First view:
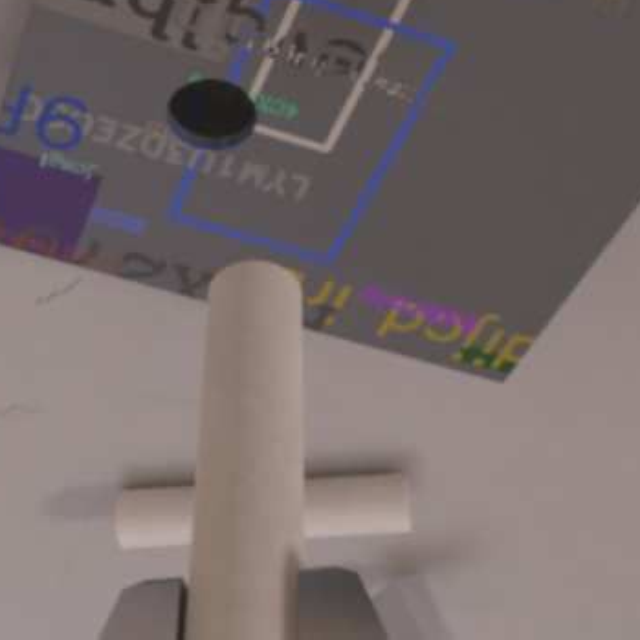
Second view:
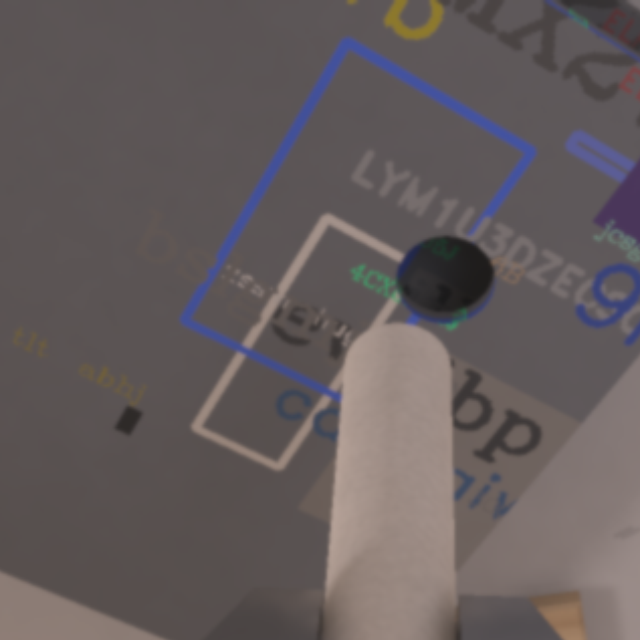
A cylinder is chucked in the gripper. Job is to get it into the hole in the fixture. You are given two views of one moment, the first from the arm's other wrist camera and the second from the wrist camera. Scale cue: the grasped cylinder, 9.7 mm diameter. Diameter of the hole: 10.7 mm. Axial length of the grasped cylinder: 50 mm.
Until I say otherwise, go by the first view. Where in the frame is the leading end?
(255, 294)
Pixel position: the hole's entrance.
(211, 115)
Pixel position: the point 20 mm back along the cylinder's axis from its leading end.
(250, 449)
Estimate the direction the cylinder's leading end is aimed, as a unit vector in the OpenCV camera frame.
[0.03, -0.62, 0.78]
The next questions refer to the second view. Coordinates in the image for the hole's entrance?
(445, 280)
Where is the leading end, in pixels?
(397, 368)
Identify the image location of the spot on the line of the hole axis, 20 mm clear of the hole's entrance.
(449, 385)
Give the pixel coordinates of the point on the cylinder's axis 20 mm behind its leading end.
(393, 507)
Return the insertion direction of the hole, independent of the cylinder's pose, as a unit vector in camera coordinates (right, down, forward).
[0.00, -0.64, 0.77]
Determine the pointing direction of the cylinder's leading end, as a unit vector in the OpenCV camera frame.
[0.01, -0.65, 0.76]
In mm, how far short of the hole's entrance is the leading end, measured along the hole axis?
25.0 mm
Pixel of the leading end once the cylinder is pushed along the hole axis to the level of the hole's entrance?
(400, 237)
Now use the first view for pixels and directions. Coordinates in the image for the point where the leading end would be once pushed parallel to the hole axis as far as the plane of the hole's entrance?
(260, 143)
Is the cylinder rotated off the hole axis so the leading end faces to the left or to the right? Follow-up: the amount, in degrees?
0.3 degrees left
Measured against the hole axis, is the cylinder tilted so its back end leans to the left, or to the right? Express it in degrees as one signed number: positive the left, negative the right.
-0.3
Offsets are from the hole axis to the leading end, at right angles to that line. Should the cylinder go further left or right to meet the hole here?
left
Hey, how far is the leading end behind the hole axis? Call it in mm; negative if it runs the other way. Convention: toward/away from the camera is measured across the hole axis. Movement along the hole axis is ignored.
3.7
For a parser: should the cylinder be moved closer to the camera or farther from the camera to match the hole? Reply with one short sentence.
It should be moved closer to the camera.
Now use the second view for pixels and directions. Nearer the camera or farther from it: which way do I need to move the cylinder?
Farther from it.
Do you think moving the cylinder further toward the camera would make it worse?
Yes
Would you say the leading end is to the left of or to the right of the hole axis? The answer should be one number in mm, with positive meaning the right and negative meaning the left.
-4.8
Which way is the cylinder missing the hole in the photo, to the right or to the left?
It's missing it to the left.
